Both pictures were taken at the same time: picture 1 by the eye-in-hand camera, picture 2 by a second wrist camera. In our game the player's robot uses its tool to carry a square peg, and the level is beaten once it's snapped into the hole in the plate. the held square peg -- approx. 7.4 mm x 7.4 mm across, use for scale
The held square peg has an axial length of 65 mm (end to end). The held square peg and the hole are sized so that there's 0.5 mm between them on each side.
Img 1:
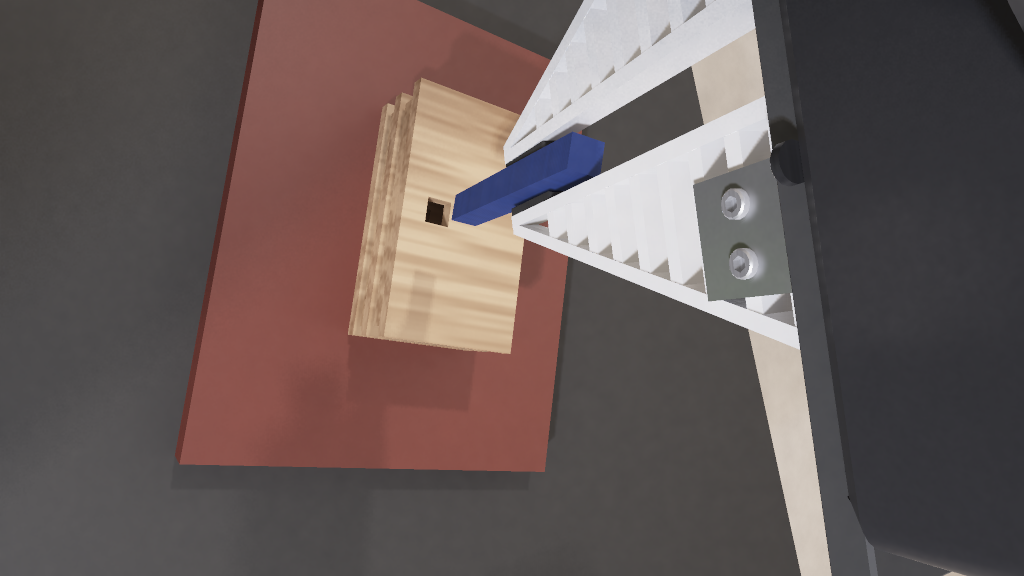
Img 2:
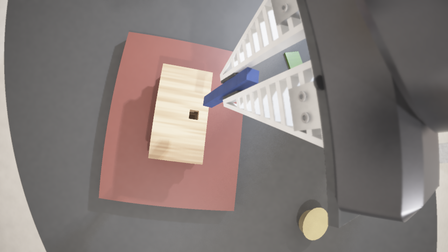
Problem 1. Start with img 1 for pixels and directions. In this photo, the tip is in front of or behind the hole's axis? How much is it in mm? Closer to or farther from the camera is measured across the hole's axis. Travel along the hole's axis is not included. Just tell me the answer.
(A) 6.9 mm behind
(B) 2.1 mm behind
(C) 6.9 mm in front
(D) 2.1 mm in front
C

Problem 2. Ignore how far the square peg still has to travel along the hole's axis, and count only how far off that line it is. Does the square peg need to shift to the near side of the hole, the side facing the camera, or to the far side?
far

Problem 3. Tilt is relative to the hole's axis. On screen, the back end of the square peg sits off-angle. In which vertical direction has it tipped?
Up

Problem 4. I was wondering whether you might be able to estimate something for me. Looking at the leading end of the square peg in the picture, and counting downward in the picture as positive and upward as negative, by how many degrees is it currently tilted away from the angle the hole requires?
+3°

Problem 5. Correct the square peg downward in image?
No

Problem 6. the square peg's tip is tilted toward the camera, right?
no

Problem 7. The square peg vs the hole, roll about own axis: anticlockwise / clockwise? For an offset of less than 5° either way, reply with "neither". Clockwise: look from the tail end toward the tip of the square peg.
neither

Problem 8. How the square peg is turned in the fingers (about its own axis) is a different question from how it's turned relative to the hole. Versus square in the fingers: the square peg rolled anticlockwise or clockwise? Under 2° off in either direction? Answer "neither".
Clockwise

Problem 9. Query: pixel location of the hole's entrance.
(438, 212)

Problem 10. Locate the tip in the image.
(465, 210)

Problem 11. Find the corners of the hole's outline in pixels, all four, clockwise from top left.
(428, 196), (451, 202), (447, 227), (425, 221)

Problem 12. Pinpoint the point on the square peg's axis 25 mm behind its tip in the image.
(501, 194)

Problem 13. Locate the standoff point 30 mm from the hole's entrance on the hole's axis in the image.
(484, 197)

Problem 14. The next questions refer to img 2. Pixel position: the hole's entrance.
(193, 114)

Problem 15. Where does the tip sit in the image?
(207, 102)

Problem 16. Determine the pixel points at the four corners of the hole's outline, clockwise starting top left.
(189, 109), (199, 110), (198, 120), (188, 118)

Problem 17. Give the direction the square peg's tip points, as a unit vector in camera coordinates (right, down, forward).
[-0.42, 0.13, 0.90]

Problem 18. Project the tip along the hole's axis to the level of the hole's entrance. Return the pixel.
(200, 109)

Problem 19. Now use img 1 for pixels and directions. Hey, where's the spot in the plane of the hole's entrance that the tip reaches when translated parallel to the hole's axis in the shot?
(422, 223)
